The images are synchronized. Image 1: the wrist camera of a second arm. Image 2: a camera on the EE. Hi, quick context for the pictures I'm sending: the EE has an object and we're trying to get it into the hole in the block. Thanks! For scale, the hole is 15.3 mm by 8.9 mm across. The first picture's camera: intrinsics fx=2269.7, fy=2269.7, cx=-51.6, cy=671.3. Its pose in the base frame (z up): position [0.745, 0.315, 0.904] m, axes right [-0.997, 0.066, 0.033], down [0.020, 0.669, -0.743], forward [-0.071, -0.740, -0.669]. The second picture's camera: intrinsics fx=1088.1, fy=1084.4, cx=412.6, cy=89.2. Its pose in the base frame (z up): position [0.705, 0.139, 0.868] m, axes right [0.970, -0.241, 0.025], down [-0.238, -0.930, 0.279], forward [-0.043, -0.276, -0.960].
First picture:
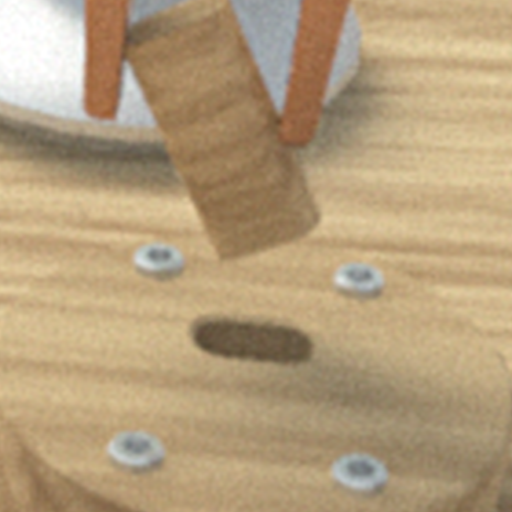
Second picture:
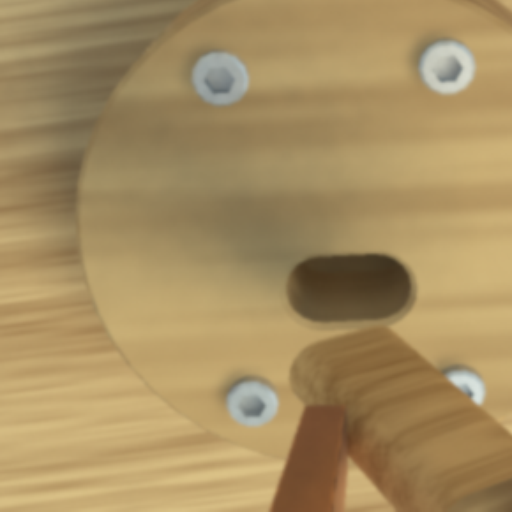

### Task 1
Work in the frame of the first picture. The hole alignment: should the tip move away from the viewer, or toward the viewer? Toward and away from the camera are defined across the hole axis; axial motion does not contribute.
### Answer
Toward

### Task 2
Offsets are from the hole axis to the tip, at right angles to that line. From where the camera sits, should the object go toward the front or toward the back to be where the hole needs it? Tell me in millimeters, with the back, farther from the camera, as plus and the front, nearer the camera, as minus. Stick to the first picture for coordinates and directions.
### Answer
-2 mm

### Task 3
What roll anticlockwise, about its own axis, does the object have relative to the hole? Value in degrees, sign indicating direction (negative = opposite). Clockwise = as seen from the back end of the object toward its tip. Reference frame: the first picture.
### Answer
-3

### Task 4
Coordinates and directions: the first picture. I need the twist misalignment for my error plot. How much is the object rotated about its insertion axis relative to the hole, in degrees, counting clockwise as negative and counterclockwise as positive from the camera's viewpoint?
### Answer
-3°

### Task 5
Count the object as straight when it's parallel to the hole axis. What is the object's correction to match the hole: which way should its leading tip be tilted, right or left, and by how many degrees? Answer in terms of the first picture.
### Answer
Left, 29 degrees
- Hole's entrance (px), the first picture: (255, 337)
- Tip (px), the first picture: (269, 235)
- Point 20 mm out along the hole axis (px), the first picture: (275, 195)
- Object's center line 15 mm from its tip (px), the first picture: (222, 130)
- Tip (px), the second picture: (345, 362)
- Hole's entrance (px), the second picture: (348, 291)
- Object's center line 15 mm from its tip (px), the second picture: (414, 431)
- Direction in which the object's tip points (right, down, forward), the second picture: [-0.50, -0.24, 0.83]
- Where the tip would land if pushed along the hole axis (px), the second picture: (349, 305)
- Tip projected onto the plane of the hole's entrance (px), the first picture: (255, 328)
